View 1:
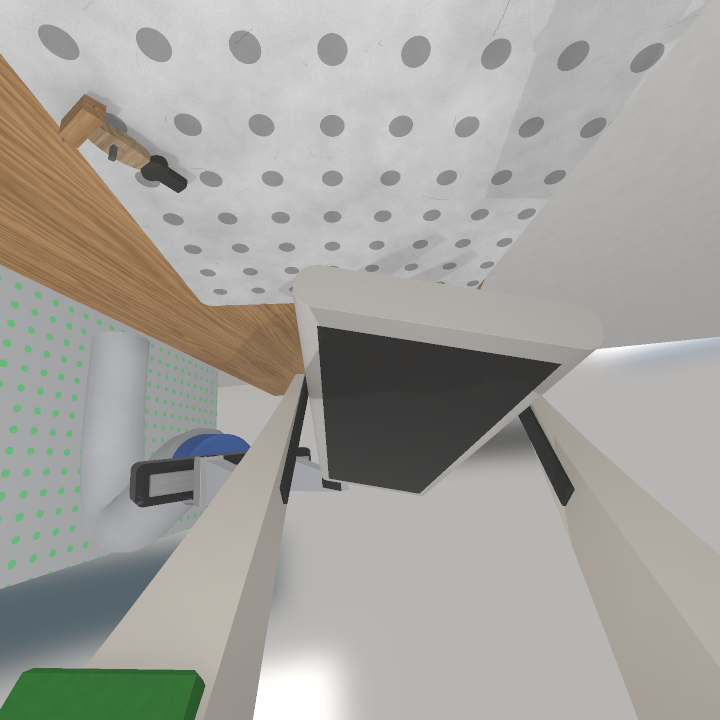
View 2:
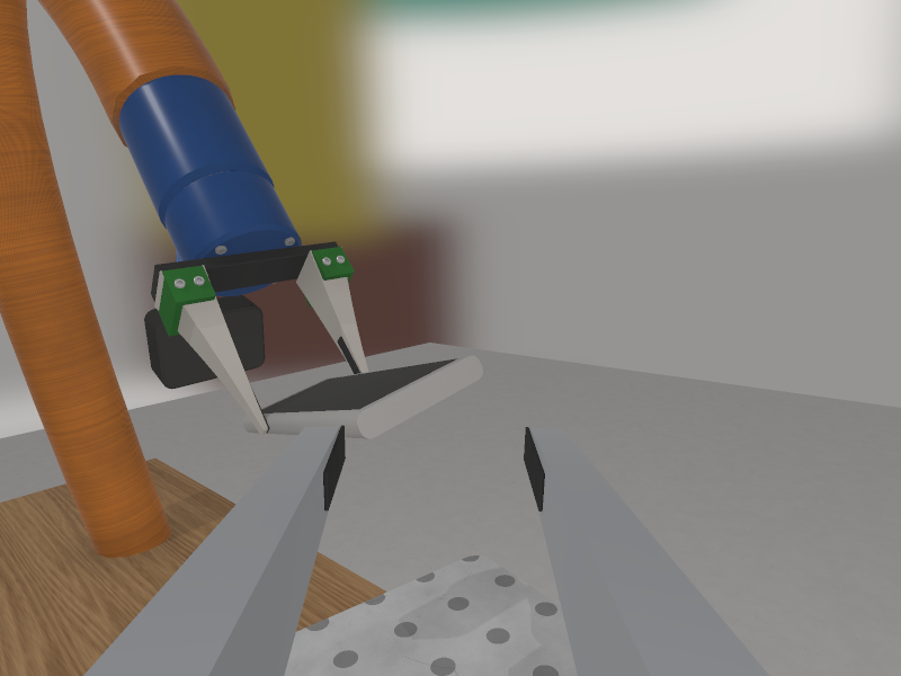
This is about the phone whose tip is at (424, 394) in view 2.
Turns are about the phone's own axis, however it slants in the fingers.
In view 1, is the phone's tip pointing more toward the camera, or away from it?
Away
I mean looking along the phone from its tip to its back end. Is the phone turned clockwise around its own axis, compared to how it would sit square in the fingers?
No
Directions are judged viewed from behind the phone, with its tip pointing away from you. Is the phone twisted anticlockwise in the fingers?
No
